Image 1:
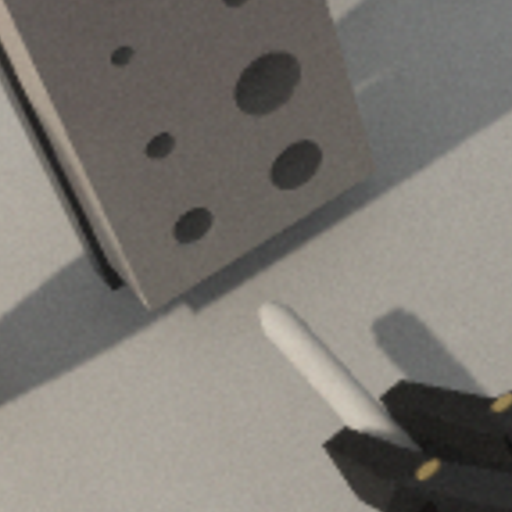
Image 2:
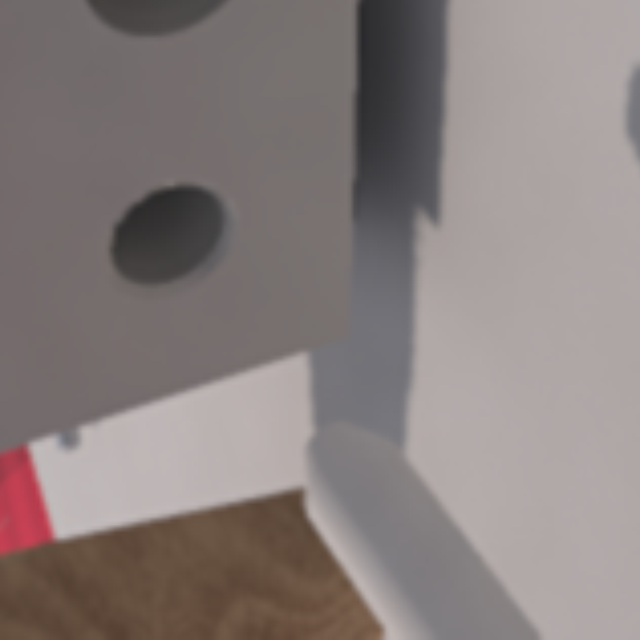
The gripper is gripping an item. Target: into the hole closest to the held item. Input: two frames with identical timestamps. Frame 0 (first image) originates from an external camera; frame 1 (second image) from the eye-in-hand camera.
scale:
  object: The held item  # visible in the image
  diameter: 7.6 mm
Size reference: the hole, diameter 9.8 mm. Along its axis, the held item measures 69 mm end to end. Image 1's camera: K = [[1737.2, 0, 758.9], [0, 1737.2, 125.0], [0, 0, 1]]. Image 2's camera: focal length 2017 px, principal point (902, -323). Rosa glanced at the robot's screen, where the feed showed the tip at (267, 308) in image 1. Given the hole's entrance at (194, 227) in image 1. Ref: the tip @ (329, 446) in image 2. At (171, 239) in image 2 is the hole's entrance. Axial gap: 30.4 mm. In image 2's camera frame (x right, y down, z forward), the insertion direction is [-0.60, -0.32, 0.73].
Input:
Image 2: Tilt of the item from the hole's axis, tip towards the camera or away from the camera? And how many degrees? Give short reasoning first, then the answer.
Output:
Tip at (329, 446)
10 mm back along its center line: (388, 529)
If it were straight, that would be at (384, 530)
The difference has a component of 1.3 px away from the camera
At about 9.49 px/mm, that's 1.3 / 9.49 = 0.1 mm
Its back end leans asin(0.1 / 10) = 1° that way, so its tip points towards the camera
Answer: Towards, 1°
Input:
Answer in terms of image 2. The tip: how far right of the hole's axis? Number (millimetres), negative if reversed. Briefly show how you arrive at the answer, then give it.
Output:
Tip at (329, 446), hole at (171, 239)
Gap along the axis ≈ 30.4 mm
Pushed straight in, it lands at (189, 235)
Its miss has a component of 18.1 px right
Scale that way ≈ 12.75 px/mm
Offset = 18.1 / 12.75 = 1.4 mm
Answer: +1.4
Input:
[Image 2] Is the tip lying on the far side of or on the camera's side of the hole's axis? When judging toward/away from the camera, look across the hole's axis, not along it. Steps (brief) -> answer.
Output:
Image 2: tip at (329, 446), hole at (171, 239)
Image 1: tip at (267, 308), hole at (194, 227)
Let g be the gap along the axis, d the offset away from image 2's camera, and s the offset to the right in image 2
s ≈ 1.4 mm
In image 2 it looks 19.6 mm out along the axis: 0.63 g + 0.78 d = 19.6
In image 1 it looks -0.4 mm across the axis (right is positive): -0.98 d + 0.19 s = -0.4
Solving: g = 30.3 mm, d = 0.7 mm
Answer: Far side
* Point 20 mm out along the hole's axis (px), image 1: (241, 277)
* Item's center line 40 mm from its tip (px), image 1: (371, 423)
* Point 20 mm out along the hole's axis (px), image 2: (257, 374)
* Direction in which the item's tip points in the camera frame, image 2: [-0.63, -0.32, 0.71]
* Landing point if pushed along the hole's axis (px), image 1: (196, 232)
